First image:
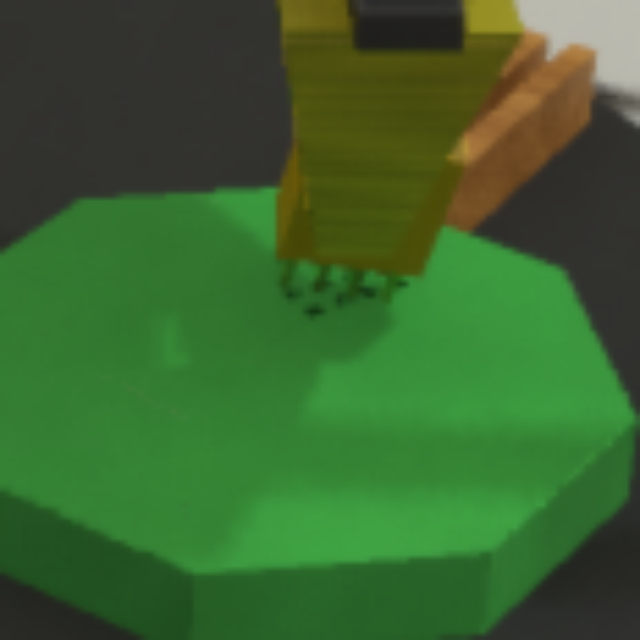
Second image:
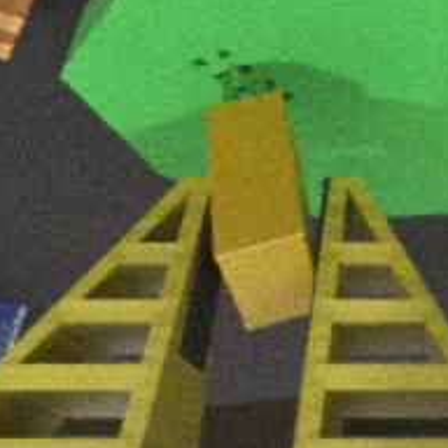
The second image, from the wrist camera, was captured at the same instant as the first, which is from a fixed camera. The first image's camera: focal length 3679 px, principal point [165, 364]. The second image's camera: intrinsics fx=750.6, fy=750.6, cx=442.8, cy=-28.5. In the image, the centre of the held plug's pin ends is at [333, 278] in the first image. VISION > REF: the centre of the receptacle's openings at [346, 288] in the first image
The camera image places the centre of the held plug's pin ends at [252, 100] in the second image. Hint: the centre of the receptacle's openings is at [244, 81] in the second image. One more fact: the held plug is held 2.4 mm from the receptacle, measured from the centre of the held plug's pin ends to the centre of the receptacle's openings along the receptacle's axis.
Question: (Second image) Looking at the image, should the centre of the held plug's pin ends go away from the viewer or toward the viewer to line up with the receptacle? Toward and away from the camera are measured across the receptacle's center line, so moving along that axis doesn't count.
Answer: Toward

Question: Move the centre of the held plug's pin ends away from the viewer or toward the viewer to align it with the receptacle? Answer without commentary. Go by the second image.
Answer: Toward

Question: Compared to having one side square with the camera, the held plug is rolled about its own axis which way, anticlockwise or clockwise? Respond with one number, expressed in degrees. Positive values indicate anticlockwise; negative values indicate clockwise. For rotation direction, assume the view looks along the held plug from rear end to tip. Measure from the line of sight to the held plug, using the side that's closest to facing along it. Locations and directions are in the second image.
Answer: 6

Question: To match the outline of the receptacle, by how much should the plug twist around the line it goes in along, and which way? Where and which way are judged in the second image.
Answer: Anticlockwise, 30°.

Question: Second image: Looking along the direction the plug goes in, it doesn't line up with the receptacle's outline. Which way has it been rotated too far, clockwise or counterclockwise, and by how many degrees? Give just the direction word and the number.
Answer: clockwise 30

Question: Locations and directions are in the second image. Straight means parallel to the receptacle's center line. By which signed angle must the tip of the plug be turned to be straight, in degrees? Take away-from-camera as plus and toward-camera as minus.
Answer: -14°

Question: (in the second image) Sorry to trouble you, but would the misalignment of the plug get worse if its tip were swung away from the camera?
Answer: Yes
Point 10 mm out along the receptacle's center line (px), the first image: [350, 229]
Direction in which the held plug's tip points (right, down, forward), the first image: [-0.21, 0.64, 0.74]
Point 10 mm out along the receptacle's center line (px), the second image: [234, 136]
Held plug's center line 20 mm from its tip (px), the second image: [264, 204]
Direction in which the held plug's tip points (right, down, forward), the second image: [-0.27, -0.64, 0.72]
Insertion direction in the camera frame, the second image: [0.00, -0.78, 0.62]
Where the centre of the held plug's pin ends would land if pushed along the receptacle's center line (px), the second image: [254, 87]
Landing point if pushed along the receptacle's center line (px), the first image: [332, 292]
